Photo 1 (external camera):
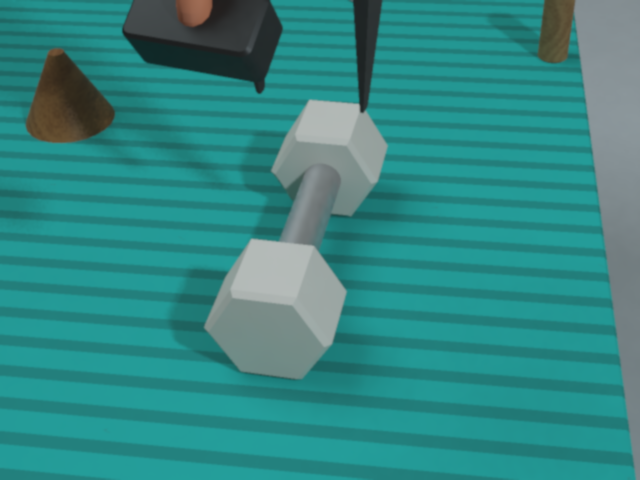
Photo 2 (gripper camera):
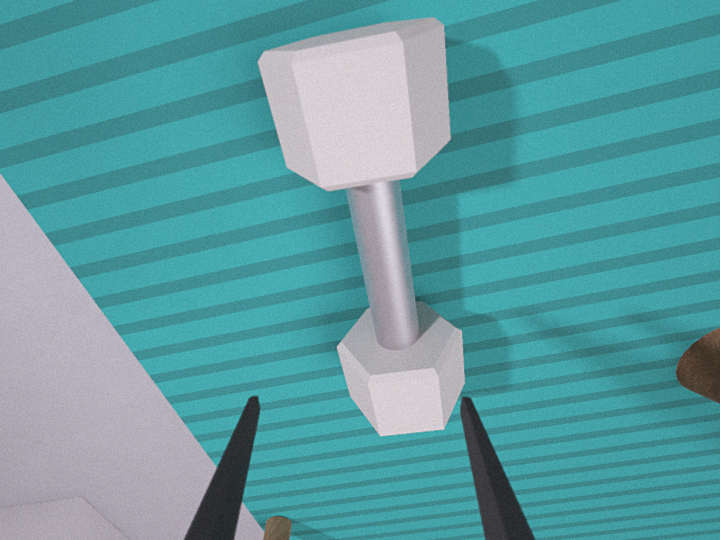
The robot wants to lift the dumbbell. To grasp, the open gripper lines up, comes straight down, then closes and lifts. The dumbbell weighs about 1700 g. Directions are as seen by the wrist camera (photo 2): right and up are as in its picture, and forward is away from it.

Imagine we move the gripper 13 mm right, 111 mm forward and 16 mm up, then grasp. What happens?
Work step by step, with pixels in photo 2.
Open fingertips: (332, 308) and (436, 308)
Their height above the table: 25 mm
Way in: clear.
The fingers overlap it by 17 mm from their tips.
Width at the pads: 25 mm
Once gripped, the pads press on it about 10° from head-on.
Weight: about 1700 g
Center of mass: (384, 258), 36 mm horizontally from the middle of where it's gripped
That's more twist than the pads can resist.
Answer: It swings in the fingers, since they grip too far from its center of mass.
